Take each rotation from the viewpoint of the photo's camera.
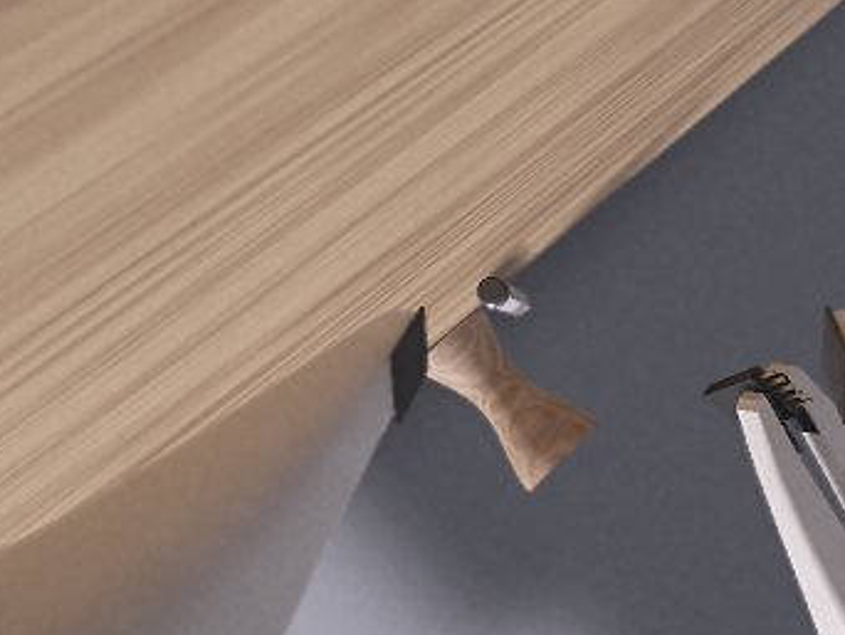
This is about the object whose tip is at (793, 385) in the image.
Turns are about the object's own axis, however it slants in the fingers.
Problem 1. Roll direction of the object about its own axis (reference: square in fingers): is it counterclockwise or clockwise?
Counterclockwise

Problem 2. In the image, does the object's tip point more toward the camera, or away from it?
Toward

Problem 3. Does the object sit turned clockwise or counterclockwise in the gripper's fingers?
Counterclockwise
